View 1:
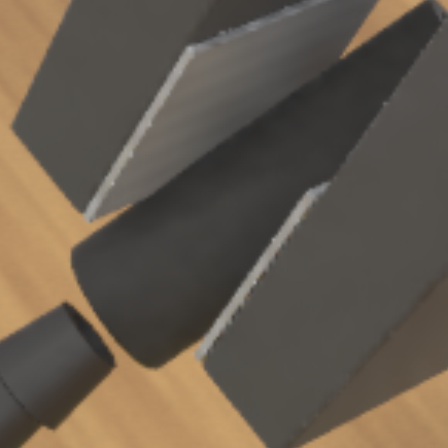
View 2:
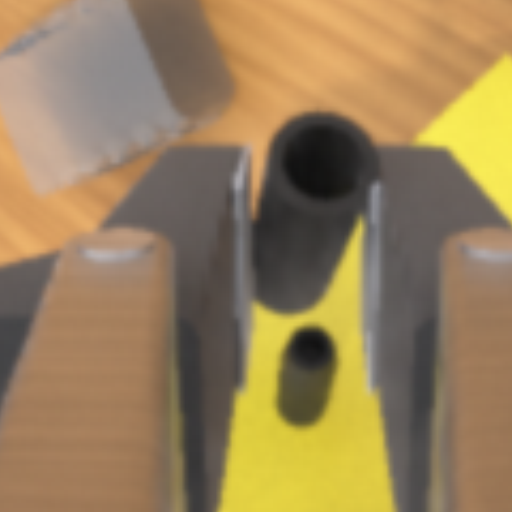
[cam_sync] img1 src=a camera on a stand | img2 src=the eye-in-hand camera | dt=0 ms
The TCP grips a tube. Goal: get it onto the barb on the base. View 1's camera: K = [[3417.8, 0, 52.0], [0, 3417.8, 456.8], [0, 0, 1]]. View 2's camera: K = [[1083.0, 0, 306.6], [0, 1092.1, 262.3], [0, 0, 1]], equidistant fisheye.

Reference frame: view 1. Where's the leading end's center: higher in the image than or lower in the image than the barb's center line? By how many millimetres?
Higher, 0.3 mm
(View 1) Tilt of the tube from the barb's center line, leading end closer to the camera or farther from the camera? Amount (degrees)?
Farther, 3 degrees
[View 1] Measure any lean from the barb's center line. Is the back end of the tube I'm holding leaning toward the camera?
Yes.
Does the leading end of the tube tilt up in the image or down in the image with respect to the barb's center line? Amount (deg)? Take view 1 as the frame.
Up, 4 degrees
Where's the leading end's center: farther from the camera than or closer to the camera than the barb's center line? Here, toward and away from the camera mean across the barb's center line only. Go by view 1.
Farther
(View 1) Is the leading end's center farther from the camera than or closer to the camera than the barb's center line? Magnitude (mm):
Farther, 8.3 mm
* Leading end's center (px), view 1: [112, 310]
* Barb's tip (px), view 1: [90, 334]
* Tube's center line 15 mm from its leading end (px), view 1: [306, 175]
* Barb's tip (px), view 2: [311, 347]
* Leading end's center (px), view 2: [286, 273]
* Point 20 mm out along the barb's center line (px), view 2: [323, 277]
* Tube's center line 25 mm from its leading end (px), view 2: [319, 174]
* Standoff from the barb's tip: 0.5 mm
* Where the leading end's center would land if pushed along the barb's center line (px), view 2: [286, 275]
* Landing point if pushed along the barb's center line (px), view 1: [105, 315]
